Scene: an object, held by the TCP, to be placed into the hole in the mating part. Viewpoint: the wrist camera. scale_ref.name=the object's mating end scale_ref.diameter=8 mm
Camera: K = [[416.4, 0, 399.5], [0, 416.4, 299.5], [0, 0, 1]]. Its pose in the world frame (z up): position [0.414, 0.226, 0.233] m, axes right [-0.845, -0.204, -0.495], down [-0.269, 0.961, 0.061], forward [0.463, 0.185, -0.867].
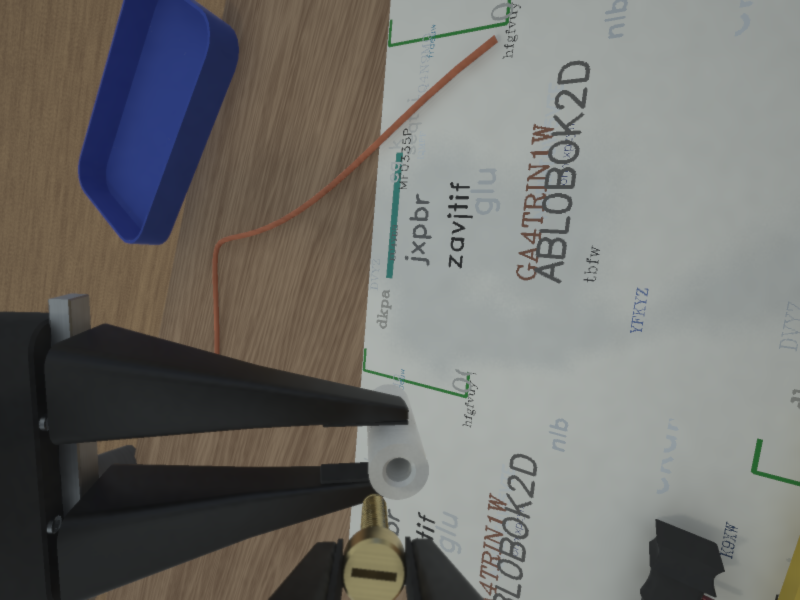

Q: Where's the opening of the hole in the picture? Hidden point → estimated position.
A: x=399, y=471
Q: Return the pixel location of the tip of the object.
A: x=374, y=506
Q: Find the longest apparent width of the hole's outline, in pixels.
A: 26 px
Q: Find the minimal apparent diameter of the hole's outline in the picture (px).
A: 24 px
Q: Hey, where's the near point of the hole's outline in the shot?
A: x=397, y=459
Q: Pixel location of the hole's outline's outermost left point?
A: x=386, y=473
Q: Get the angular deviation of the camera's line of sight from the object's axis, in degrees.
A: 21.0°
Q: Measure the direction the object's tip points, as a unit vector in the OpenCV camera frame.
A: [-0.06, 0.09, 0.99]
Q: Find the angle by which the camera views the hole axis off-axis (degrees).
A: 31.1°
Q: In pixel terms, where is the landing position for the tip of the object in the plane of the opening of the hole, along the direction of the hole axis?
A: x=373, y=493
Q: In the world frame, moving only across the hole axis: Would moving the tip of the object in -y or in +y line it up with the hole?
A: -y
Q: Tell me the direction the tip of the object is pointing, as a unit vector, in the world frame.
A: [0.48, 0.28, -0.83]
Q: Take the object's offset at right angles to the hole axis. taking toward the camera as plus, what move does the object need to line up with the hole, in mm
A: +6.6 mm
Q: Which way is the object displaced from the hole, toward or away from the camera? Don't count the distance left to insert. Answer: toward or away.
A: away
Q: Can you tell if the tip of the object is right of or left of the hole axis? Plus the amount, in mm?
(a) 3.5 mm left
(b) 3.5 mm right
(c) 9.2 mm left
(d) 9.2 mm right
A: c
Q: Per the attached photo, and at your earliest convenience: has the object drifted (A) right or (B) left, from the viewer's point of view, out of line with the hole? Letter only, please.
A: B
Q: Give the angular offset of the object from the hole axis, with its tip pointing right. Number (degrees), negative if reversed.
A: 0.6
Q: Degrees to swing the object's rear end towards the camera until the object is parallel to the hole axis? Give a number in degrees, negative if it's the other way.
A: -13.7
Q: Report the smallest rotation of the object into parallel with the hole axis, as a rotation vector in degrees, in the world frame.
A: [-10, -5, -8]
